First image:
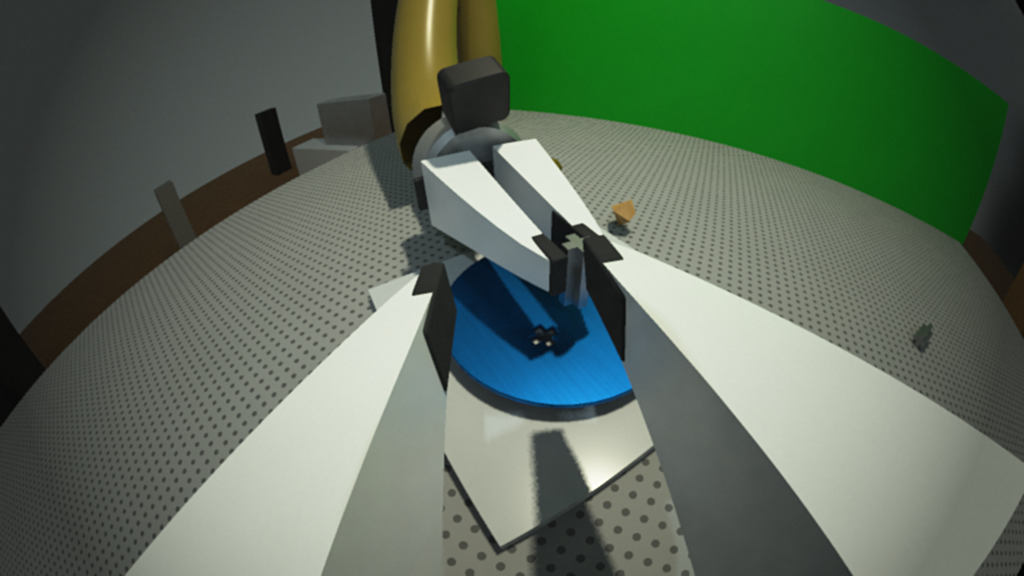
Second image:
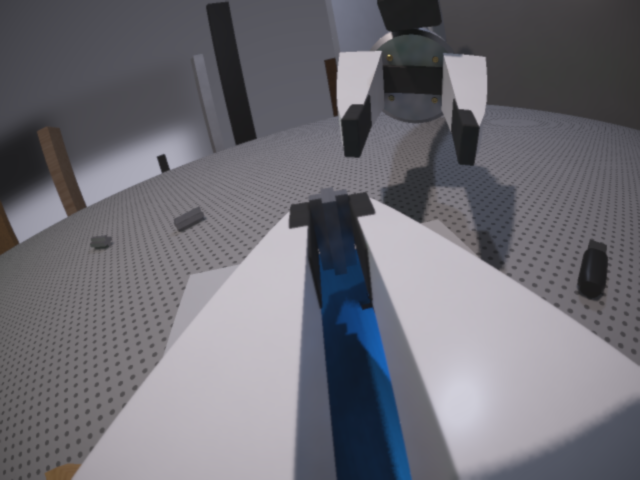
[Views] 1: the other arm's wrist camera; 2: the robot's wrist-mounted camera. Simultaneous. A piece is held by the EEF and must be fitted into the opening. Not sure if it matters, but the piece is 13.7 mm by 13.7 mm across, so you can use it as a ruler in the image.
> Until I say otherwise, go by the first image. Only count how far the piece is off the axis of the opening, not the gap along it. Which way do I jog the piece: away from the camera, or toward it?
toward
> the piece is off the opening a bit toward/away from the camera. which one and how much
away, 5 mm
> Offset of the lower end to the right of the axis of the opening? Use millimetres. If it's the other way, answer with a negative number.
13
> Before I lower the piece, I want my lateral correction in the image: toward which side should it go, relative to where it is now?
The left.
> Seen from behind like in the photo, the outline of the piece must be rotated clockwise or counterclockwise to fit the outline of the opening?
counterclockwise
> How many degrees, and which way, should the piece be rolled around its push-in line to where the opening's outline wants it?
6.0° counterclockwise.
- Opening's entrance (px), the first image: (544, 334)
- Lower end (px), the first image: (574, 298)
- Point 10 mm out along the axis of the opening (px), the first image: (545, 319)
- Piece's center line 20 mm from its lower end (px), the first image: (577, 263)
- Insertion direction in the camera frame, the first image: [0.05, 0.77, 0.64]
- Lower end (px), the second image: (339, 264)
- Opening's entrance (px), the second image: (377, 301)
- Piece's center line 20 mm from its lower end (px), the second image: (332, 220)
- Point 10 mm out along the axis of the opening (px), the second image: (375, 283)
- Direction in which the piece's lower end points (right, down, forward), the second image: [0.16, 0.87, 0.47]
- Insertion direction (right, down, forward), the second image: [0.16, 0.87, 0.47]
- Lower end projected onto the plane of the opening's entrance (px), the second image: (345, 301)
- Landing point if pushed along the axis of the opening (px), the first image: (571, 329)
